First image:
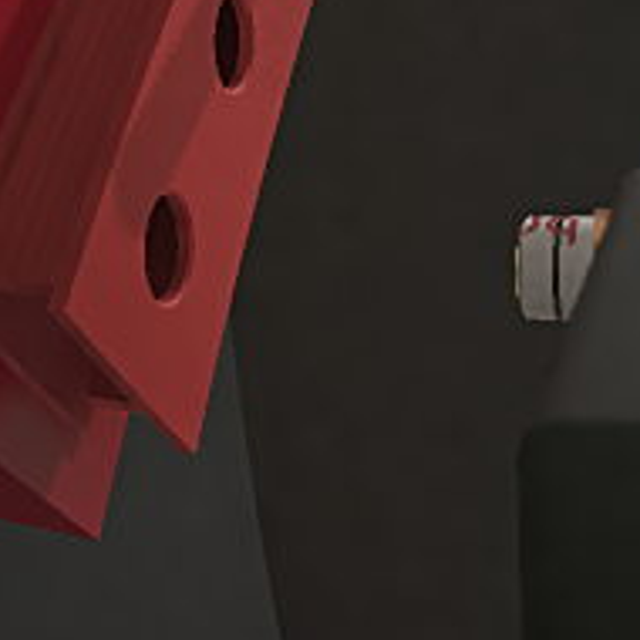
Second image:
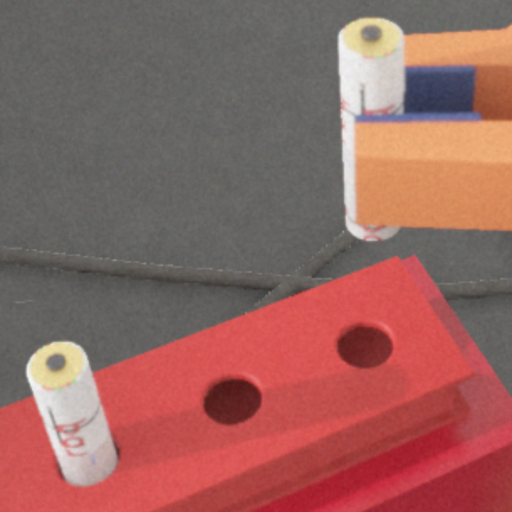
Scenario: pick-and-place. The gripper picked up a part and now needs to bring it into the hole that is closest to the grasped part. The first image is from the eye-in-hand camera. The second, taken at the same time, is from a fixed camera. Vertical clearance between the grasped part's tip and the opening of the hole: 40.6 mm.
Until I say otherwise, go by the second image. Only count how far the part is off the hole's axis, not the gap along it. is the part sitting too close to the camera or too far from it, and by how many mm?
too close to the camera, 2.0 mm
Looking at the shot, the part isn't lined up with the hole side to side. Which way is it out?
Right
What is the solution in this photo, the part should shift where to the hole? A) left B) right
A
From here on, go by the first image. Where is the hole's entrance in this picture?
[170, 249]
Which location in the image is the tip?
[524, 267]
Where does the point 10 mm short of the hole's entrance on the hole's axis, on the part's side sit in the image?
[252, 256]
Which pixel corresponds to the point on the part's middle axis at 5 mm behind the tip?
[573, 268]
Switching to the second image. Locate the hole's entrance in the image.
[365, 343]
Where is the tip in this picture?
[373, 221]
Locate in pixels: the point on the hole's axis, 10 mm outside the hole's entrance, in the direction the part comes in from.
[364, 314]
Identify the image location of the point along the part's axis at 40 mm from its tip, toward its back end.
[371, 55]
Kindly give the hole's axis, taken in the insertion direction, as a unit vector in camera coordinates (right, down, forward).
[0.00, 0.72, 0.69]
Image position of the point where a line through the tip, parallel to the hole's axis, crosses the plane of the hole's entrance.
[375, 351]
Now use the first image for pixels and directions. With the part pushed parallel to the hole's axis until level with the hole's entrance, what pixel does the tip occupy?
[159, 244]
